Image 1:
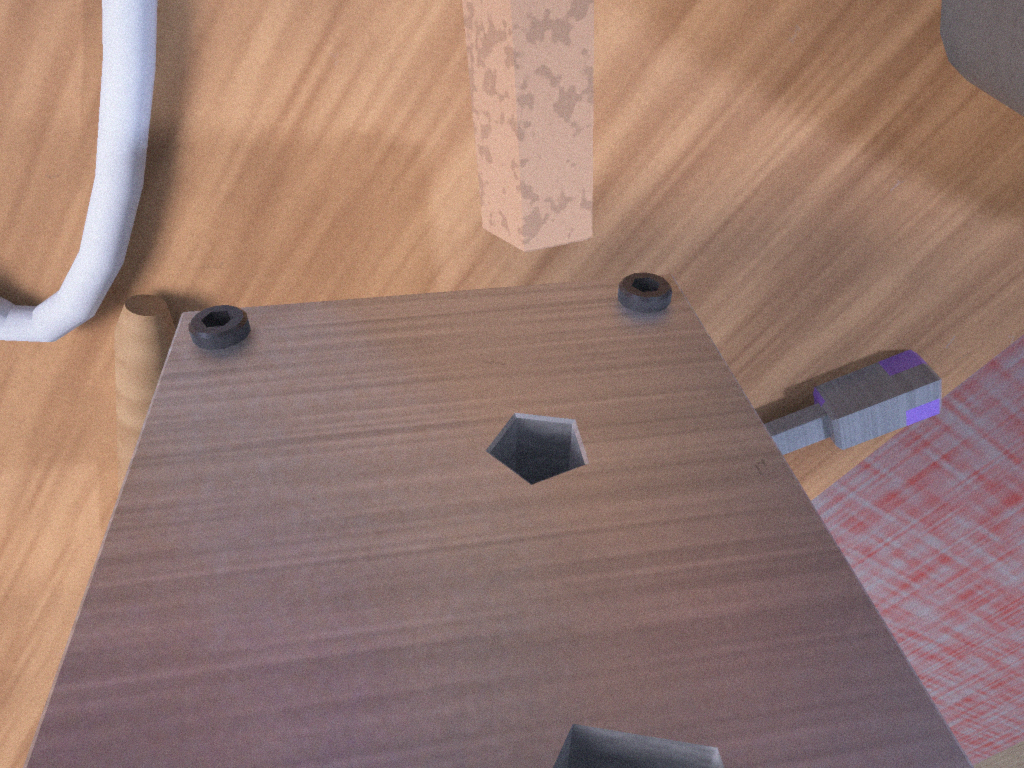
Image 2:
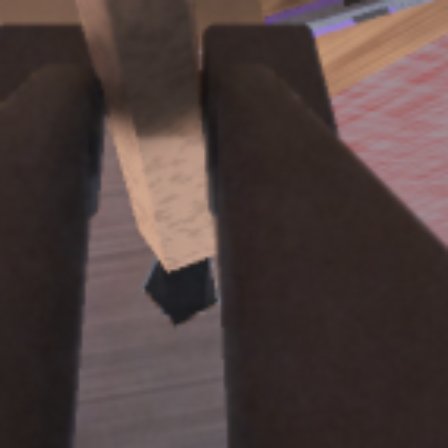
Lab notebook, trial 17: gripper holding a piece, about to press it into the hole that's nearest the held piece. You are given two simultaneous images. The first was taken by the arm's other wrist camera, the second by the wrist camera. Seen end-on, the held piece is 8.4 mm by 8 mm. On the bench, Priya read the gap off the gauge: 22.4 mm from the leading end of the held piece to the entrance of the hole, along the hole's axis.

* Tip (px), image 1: (541, 227)
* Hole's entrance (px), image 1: (539, 445)
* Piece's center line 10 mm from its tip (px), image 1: (536, 90)
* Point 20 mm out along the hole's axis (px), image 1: (546, 259)
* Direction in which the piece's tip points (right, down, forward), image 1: [0.06, 0.79, 0.60]
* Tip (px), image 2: (180, 229)
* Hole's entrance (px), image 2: (182, 281)
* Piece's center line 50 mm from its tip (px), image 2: (142, 17)
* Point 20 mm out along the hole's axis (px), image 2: (184, 240)
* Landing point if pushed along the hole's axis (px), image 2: (179, 276)
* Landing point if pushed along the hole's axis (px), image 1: (534, 440)
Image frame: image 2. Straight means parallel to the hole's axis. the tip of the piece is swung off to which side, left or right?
right
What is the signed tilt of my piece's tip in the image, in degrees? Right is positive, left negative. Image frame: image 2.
4°
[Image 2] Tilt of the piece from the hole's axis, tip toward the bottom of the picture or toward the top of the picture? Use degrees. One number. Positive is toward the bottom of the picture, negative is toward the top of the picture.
2
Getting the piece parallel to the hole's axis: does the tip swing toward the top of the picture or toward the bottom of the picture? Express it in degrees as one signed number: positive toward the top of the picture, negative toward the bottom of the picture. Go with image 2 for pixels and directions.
2
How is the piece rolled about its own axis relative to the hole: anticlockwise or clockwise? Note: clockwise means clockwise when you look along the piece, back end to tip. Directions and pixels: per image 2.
Clockwise
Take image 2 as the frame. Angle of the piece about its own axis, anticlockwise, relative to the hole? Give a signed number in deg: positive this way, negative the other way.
-8
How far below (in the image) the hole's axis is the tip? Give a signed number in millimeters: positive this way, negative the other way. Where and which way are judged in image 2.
-0.6
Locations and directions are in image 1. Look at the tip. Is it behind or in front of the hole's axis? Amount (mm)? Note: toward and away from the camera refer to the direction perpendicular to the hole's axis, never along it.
Behind, 0.6 mm
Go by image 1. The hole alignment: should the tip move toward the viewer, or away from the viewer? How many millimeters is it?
Toward, 0.6 mm
